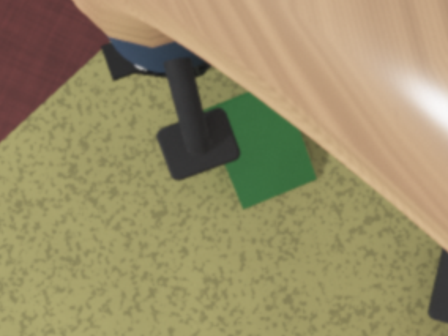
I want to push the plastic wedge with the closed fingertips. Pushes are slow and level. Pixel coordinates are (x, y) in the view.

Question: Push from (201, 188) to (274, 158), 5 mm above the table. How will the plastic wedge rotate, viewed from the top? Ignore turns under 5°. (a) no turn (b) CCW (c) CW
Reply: b
